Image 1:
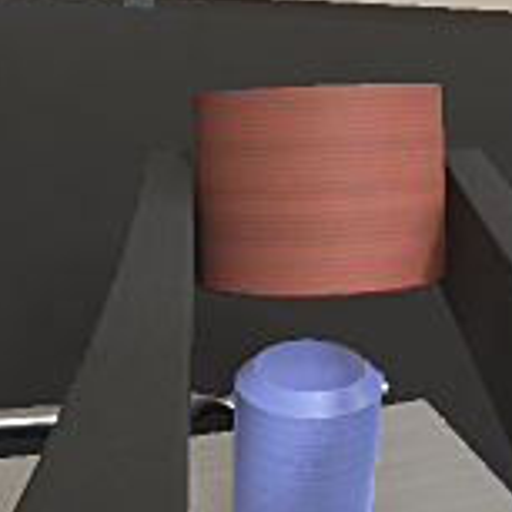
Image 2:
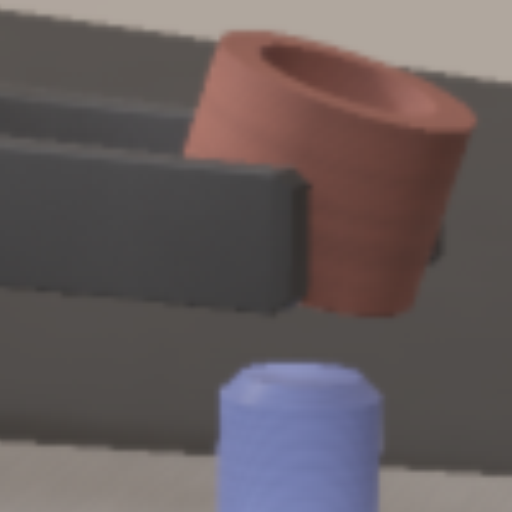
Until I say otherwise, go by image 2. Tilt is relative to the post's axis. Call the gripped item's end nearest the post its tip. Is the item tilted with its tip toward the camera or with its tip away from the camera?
It's tilted 6° with its tip away from the camera.
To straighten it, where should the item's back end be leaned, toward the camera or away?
It should be leaned away from the camera.
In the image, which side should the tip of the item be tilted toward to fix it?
Right
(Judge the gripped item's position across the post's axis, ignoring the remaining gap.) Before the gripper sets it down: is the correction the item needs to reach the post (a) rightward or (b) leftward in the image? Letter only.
a
